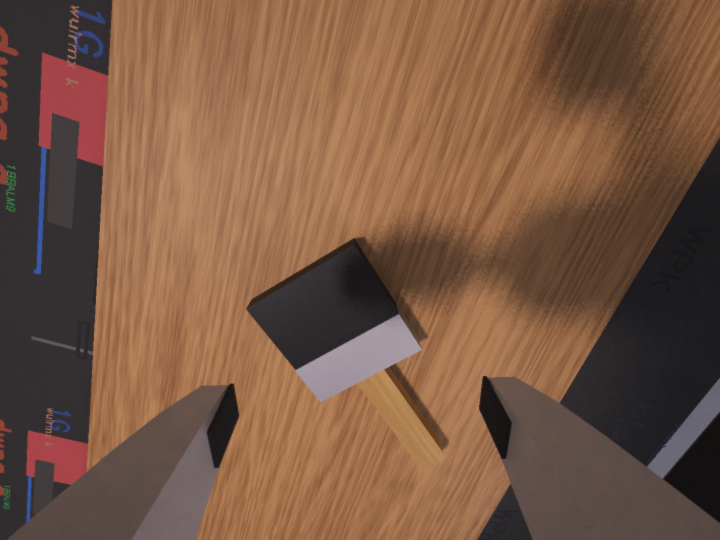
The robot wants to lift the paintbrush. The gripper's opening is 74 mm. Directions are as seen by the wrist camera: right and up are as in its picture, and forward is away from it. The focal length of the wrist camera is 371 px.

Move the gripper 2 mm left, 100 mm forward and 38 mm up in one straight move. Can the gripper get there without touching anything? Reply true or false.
false
